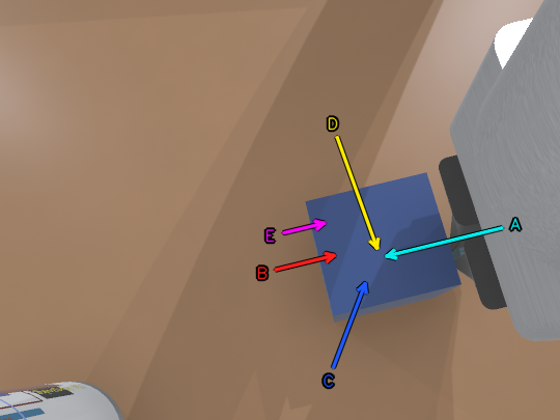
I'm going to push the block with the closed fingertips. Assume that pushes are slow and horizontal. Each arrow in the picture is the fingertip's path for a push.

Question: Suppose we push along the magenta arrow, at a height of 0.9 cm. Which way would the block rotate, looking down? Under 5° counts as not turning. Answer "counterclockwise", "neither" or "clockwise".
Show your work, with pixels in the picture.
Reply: The push goes from (283, 232) to (324, 223).
In the picture, it goes mostly right.
The center of mass is at (376, 253). Projected to the push's height, it's at (373, 259).
The push's line passes above the center of mass.
Pushing right, above the center of mass, turns it clockwise.
Answer: clockwise
